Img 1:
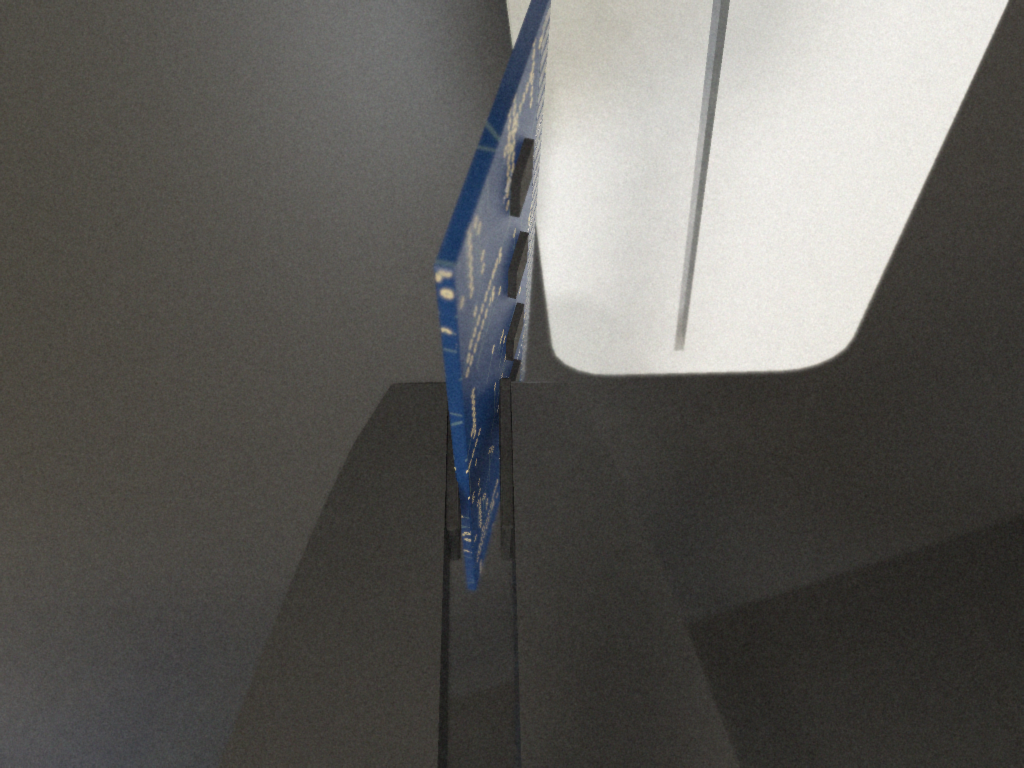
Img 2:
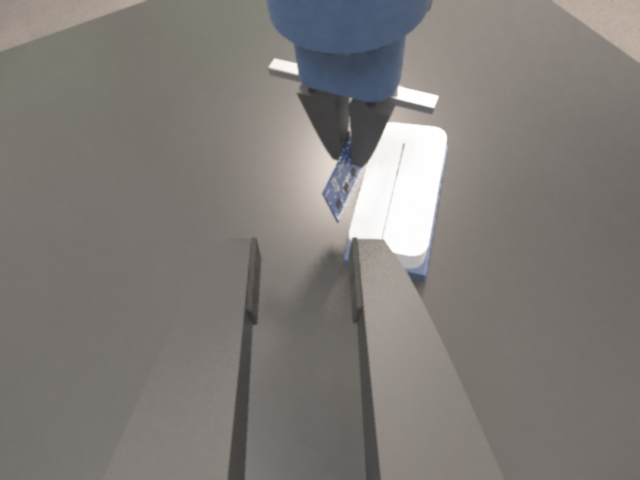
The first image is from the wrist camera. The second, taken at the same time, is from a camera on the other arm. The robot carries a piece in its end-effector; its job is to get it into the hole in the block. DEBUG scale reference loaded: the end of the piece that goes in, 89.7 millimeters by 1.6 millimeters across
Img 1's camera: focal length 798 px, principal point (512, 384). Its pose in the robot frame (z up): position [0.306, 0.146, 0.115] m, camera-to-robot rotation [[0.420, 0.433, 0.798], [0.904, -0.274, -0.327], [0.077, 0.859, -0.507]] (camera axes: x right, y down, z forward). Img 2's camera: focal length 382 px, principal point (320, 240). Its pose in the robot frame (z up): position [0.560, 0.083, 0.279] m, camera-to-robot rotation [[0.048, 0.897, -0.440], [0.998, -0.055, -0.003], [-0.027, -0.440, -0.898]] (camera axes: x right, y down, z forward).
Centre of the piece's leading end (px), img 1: (526, 276)
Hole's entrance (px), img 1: (698, 187)
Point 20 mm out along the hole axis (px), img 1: (710, 298)
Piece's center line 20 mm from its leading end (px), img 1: (491, 395)
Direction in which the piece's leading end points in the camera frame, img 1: [0.24, -0.85, 0.48]
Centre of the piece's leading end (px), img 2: (360, 173)
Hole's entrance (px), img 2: (393, 187)
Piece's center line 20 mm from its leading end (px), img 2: (353, 155)
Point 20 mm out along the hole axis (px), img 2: (394, 171)
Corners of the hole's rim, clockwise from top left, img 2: (402, 144), (404, 145), (383, 236), (381, 236)
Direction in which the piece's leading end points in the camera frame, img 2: [0.32, 0.51, 0.80]
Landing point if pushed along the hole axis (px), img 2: (361, 184)
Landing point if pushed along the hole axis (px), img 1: (529, 202)
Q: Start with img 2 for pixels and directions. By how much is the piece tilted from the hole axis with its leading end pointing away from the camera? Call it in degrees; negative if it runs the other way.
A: -4
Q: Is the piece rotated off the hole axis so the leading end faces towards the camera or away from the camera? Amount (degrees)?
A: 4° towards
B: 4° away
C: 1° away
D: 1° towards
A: A
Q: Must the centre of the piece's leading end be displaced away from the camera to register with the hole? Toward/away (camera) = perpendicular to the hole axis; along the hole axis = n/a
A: No
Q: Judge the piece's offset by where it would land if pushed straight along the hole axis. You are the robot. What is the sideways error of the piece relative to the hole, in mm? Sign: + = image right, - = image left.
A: -24.9 mm
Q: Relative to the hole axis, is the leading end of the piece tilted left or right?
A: Right
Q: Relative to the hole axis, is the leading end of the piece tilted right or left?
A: Right
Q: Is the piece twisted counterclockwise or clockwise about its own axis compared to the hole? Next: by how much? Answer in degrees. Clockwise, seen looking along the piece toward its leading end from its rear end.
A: 8° clockwise
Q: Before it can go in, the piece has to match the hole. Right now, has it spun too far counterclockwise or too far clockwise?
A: clockwise
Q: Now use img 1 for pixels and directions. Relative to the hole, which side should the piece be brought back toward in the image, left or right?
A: Right
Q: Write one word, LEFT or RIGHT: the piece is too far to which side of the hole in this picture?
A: LEFT
